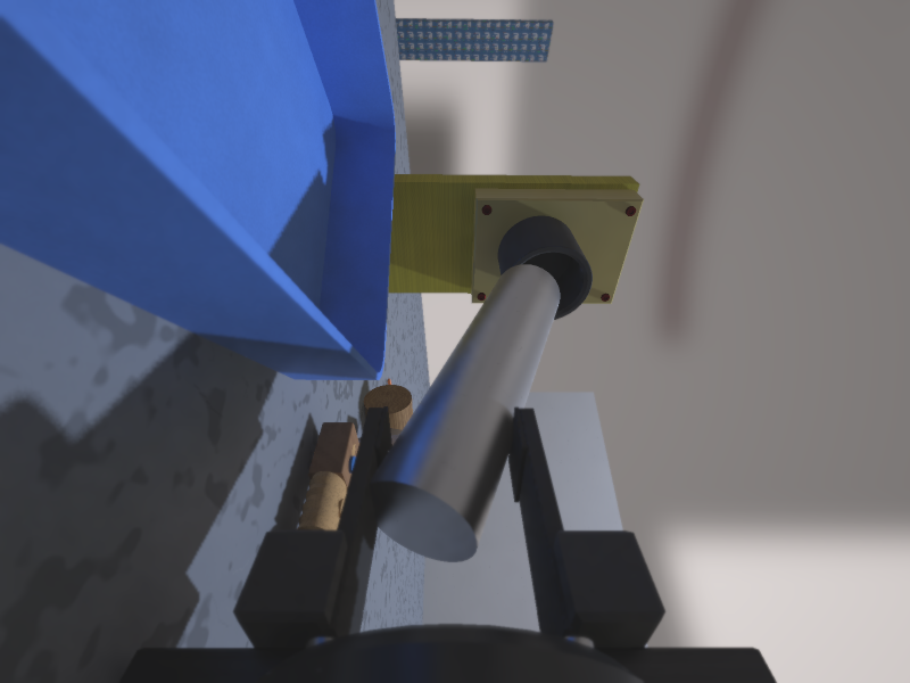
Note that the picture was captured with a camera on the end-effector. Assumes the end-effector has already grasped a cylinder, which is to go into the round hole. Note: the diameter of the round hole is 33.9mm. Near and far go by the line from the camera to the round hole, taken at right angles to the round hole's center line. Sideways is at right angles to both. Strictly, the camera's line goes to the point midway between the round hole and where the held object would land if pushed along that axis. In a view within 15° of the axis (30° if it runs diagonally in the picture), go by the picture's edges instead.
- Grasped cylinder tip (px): (527, 294)
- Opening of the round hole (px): (548, 286)
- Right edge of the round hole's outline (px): (583, 274)
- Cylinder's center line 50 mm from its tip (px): (496, 359)
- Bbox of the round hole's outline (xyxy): [512, 254, 584, 315]
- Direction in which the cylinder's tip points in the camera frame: [0.36, -0.55, 0.76]
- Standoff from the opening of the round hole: 10.4 mm
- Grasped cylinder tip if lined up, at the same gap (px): (552, 298)
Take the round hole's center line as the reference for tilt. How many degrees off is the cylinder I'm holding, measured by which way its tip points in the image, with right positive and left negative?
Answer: 18°
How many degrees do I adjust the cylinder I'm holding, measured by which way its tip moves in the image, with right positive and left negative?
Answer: -18°
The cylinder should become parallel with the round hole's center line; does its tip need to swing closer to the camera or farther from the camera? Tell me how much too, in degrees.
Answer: Closer, 11 degrees
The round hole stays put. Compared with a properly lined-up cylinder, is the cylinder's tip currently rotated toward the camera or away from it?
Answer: The tip is rotated 11° away from the camera.
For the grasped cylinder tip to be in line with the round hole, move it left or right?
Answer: Right
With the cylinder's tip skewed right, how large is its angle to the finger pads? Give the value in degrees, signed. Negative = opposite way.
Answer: 21
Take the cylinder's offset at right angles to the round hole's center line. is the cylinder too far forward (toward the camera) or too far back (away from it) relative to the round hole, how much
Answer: too far forward, 6.3 mm
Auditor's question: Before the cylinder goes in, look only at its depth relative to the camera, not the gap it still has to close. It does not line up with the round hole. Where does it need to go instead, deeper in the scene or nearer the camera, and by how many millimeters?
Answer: Deeper in the scene, 6.3 mm
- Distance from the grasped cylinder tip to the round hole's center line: 11.8 mm
